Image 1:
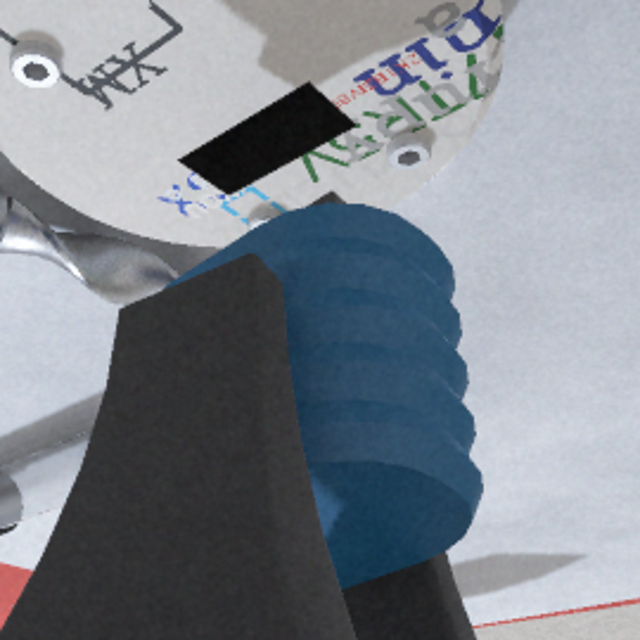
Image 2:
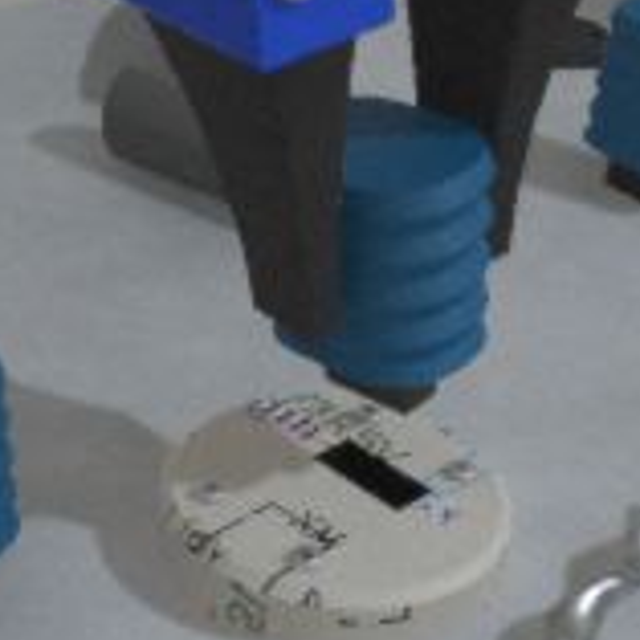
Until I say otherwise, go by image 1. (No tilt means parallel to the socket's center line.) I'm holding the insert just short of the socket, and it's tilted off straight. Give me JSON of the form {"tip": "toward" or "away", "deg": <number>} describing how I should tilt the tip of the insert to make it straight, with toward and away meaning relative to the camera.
{"tip": "toward", "deg": 9.1}

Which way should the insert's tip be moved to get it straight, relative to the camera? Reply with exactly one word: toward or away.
toward

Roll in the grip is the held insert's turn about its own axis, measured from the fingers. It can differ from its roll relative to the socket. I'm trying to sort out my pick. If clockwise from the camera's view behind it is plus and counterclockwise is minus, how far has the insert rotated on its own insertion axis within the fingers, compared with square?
-10.7°

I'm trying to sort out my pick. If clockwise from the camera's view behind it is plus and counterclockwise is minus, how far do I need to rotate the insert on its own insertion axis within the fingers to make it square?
10.7°

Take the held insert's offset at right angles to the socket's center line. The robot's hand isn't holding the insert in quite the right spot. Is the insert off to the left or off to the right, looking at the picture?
It's off to the right.
